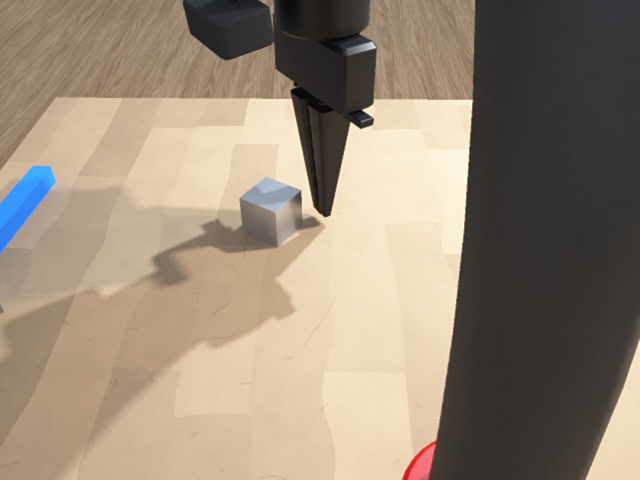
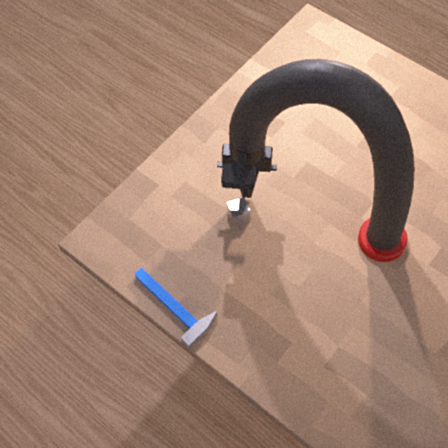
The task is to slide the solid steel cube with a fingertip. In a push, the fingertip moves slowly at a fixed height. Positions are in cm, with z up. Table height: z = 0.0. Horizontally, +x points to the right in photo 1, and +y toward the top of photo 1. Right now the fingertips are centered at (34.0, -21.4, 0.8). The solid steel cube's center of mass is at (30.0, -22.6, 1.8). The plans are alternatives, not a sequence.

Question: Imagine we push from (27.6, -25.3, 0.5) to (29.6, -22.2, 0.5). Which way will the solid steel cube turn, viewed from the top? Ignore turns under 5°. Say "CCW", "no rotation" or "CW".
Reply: CW

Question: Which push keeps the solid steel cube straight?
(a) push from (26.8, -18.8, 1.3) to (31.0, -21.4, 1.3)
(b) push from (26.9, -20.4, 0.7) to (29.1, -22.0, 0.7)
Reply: (b)

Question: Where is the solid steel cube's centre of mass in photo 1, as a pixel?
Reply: (271, 211)

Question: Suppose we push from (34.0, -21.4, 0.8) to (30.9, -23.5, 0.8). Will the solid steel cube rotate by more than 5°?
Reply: Yes

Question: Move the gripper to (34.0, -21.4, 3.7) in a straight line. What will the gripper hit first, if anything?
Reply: Nothing

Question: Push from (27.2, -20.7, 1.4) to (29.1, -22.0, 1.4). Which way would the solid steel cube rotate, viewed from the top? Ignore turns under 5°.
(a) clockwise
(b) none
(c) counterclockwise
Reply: b
